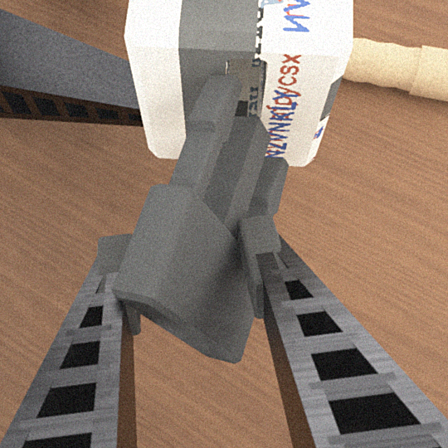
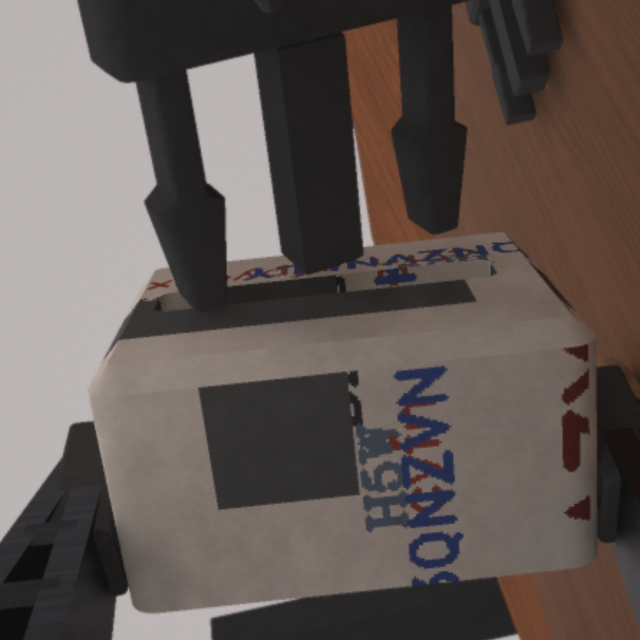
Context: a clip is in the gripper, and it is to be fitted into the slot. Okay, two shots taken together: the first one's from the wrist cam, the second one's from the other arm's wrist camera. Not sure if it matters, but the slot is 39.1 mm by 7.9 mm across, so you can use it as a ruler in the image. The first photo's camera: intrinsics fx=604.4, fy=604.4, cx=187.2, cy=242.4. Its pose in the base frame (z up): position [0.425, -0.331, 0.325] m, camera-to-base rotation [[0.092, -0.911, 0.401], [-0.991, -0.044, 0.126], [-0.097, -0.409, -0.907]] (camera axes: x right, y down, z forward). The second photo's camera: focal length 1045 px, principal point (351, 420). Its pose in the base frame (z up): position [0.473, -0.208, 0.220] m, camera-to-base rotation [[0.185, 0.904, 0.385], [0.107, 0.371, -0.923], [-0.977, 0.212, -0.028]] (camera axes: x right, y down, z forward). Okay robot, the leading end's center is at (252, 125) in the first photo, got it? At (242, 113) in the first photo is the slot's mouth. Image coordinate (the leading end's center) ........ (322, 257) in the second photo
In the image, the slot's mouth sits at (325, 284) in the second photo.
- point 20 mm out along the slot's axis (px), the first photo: (237, 198)
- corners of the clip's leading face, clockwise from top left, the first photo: (207, 75), (236, 75), (289, 166), (264, 164)
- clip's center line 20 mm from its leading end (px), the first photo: (224, 207)
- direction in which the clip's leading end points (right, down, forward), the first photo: [0.32, -0.90, 0.29]
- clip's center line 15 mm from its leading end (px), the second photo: (308, 133)
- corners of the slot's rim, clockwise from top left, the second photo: (161, 293), (488, 258), (499, 275), (152, 312)
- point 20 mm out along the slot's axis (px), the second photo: (305, 105)
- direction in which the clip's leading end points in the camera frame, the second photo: [0.08, 0.80, 0.59]
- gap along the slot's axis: 2.6 mm
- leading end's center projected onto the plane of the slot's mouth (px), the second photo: (325, 279)
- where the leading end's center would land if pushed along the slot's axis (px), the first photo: (253, 114)
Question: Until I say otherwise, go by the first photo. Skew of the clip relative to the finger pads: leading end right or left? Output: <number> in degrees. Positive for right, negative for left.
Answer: 25
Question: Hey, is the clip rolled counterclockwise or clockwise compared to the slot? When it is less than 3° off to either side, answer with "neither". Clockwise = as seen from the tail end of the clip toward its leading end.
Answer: counterclockwise
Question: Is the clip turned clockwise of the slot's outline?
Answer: No.
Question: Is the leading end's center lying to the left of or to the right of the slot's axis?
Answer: right
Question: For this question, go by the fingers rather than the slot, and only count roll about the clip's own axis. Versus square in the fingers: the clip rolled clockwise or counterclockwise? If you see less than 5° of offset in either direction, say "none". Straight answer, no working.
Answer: counterclockwise
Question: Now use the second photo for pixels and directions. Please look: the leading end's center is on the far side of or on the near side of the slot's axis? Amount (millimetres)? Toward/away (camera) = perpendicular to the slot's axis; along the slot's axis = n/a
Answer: 2.2 mm to the far side
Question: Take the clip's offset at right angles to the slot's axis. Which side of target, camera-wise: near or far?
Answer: Far.
